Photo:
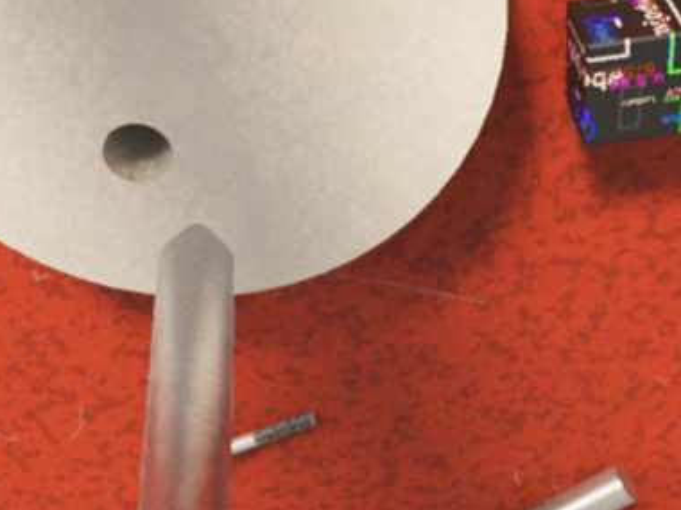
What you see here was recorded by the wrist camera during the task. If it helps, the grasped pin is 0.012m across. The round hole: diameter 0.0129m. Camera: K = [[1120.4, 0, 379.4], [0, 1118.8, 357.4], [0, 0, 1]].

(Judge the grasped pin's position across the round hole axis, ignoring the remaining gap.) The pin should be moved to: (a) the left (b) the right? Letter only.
a
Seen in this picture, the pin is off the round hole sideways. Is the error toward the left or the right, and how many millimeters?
Toward the right, 11.4 mm
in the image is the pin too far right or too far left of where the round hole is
too far right
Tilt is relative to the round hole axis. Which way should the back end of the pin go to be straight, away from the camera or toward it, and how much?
Toward the camera, 4 degrees.
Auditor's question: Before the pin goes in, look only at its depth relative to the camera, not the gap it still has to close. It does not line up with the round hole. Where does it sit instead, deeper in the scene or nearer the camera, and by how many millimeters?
Nearer the camera, 5.8 mm
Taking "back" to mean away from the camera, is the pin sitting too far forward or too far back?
too far forward
